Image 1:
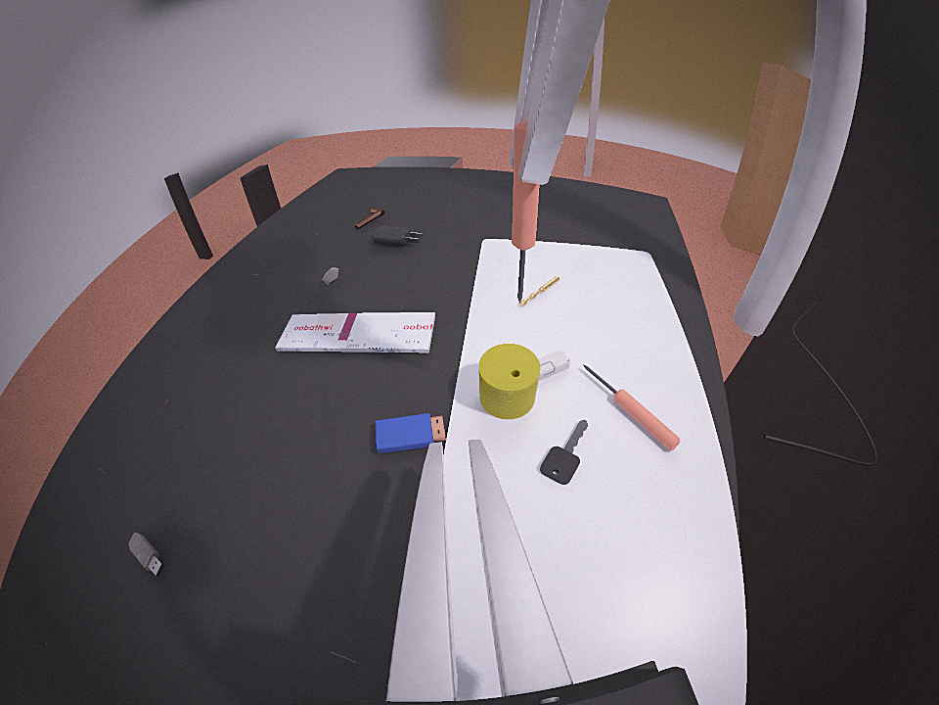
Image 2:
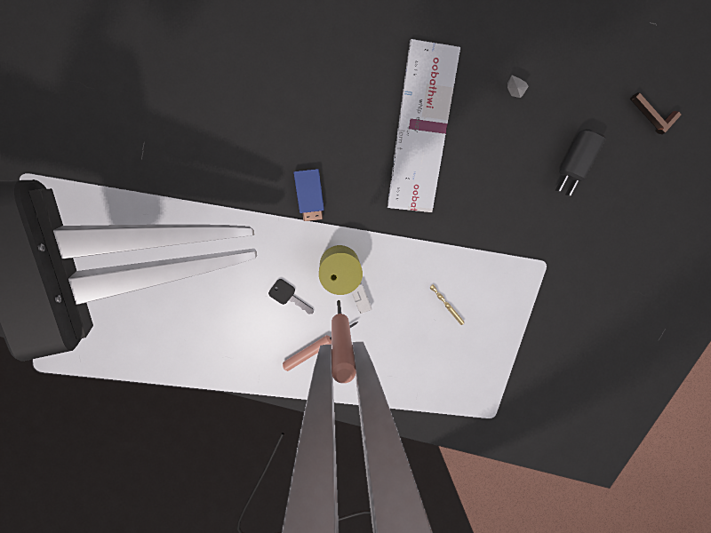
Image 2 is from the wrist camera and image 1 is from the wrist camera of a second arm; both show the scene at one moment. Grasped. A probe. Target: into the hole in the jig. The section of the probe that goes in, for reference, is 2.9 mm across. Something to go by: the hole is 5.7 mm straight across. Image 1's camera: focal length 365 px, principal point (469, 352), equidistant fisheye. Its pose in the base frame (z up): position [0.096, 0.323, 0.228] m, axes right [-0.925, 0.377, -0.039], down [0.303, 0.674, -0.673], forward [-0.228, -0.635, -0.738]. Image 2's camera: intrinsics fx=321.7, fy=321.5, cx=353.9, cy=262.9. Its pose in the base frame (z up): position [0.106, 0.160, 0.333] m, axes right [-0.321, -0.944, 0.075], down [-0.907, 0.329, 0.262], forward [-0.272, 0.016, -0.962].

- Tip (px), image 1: (519, 303)
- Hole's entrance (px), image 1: (515, 373)
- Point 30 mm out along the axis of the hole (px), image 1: (518, 342)
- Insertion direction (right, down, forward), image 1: [0.04, 0.67, 0.74]
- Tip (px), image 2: (338, 299)
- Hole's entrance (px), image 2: (333, 277)
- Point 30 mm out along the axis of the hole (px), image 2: (334, 288)
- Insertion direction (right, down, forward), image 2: [-0.07, -0.26, 0.96]
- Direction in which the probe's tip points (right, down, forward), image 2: [-0.07, -0.26, 0.96]
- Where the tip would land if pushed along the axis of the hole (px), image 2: (336, 277)
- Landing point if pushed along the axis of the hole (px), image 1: (514, 369)
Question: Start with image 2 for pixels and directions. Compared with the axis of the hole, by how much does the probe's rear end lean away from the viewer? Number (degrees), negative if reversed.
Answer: 0
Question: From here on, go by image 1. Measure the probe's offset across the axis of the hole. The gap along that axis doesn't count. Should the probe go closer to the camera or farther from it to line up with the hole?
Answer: Closer
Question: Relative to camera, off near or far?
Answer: Far
